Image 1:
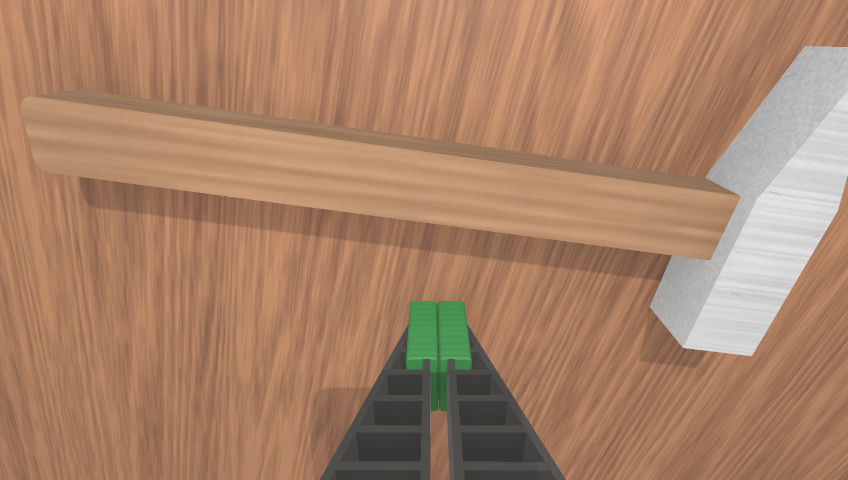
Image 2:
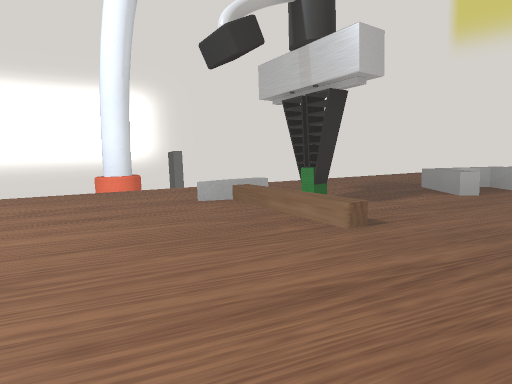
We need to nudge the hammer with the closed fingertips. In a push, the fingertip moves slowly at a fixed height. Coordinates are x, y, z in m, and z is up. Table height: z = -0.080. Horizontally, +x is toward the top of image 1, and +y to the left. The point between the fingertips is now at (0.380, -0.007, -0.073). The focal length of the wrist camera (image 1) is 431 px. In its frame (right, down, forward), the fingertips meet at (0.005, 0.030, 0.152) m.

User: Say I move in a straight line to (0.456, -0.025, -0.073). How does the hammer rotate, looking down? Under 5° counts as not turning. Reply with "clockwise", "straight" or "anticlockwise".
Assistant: clockwise
